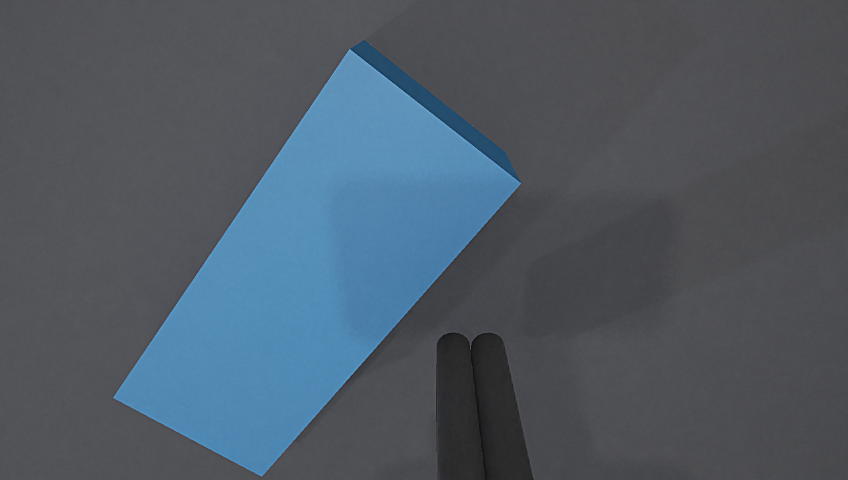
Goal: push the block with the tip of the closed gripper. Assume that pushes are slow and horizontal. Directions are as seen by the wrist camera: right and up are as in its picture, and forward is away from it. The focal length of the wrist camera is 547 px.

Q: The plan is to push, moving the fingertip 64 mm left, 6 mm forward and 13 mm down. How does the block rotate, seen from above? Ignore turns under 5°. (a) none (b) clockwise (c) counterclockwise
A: b

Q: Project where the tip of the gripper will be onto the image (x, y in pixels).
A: (173, 423)

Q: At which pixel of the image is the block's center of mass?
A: (308, 275)
